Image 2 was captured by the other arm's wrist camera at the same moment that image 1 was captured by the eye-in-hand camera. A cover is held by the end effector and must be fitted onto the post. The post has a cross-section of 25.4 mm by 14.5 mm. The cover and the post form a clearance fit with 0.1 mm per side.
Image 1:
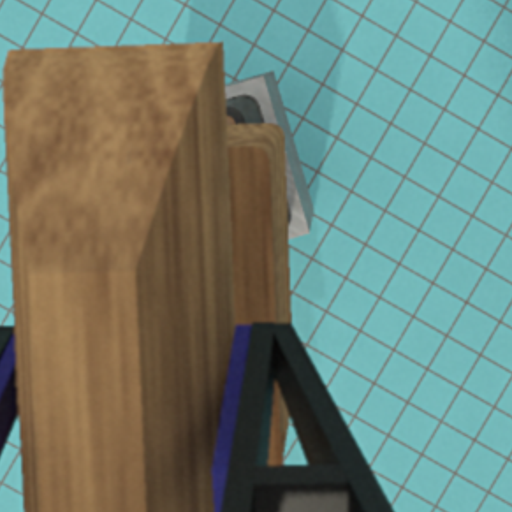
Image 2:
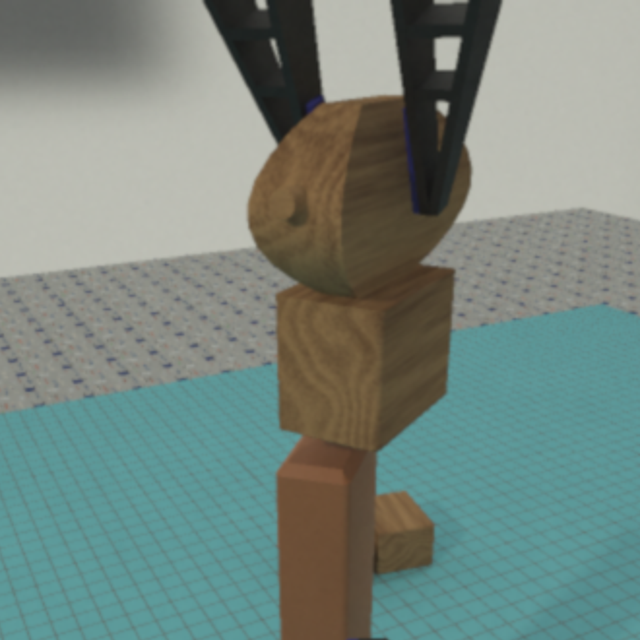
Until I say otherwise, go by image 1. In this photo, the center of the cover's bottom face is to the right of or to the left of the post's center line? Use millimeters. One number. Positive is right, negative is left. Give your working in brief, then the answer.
Leading end at [198, 265], post at [150, 273]
Gap along the axis ≈ 7.2 mm
Pushed straight on, it lands at [206, 252]
Its miss has a component of 56.0 px right
Scale that way ≈ 8.45 px/mm
Offset = 56.0 / 8.45 = 6.6 mm
So: 6.6
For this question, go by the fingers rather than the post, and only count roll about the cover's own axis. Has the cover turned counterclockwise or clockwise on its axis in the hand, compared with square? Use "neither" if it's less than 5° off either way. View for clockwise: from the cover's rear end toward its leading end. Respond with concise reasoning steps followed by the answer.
Across its leading end, its midline runs from [107, 268] to [289, 261]
Square in the fingers, that would run from [107, 266] to [289, 264]
So it's rolled about 2° counterclockwise
So: neither
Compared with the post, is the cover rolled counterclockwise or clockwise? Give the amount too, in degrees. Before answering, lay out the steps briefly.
Across its leading end, its midline runs from [107, 268] to [289, 261]
Matched to the post, that would run from [111, 290] to [286, 239]
So it's rolled about 14° clockwise
So: Clockwise, 14°
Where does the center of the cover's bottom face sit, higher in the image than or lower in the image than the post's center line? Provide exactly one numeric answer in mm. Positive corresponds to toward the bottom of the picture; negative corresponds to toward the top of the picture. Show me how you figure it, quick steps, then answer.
Leading end at [198, 265], post at [150, 273]
Gap along the axis ≈ 7.2 mm
Pushed straight on, it lands at [206, 252]
Its miss has a component of 20.4 px toward the top of the picture
Scale that way ≈ 8.35 px/mm
Offset = 20.4 / 8.35 = 2.4 mm
So: -2.4
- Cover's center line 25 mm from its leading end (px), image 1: [162, 322]
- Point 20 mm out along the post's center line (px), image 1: [116, 315]
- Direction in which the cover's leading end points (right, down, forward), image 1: [-0.02, -0.05, 1.00]
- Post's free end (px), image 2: [329, 442]
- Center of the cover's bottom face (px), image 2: [366, 410]
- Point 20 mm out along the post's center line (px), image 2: [329, 343]
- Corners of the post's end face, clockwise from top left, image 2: [317, 417], [369, 422], [342, 470], [285, 463]
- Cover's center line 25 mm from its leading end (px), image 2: [369, 279]
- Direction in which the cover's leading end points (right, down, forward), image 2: [0.01, 0.89, 0.45]
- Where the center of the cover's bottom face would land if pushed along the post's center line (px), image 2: [365, 445]
